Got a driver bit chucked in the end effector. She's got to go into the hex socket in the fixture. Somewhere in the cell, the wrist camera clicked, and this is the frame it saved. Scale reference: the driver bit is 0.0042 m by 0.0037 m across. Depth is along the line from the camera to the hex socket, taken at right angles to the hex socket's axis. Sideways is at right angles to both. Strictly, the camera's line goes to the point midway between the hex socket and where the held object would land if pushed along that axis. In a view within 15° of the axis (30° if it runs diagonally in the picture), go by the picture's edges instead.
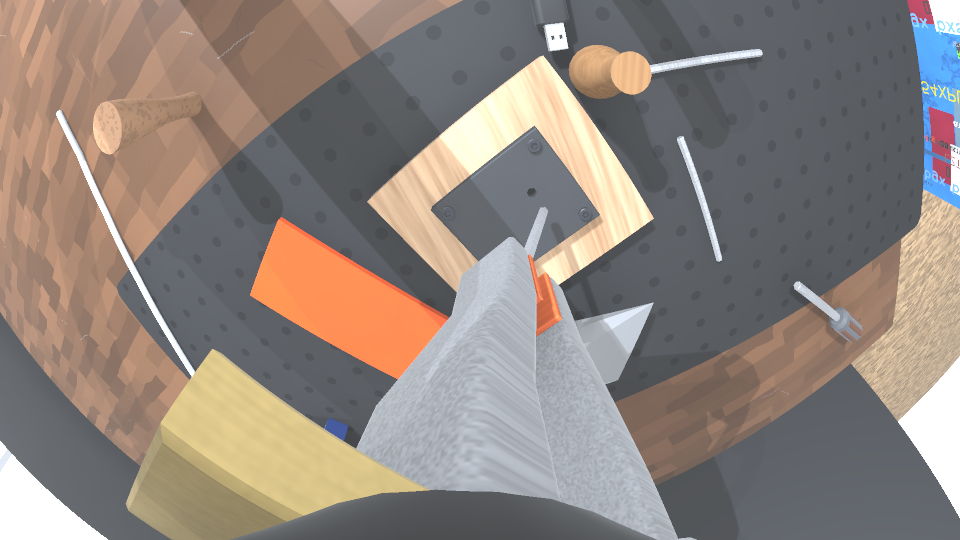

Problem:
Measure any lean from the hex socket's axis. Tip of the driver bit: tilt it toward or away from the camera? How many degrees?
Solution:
Toward, 7.6°
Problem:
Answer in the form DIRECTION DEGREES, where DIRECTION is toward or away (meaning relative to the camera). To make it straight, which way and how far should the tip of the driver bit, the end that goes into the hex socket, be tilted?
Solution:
toward 7.6
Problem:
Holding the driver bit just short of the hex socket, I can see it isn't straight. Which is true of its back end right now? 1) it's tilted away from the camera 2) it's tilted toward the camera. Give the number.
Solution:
2
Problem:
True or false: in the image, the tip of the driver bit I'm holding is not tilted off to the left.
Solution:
True
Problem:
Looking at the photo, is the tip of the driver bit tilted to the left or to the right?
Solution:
To the right.
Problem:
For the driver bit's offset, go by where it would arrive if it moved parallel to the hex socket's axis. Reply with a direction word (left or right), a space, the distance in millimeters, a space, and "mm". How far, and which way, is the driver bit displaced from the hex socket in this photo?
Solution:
right 1 mm
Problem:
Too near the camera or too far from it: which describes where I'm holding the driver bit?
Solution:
Too far from it.
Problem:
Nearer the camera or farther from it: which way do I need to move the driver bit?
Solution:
Nearer the camera.
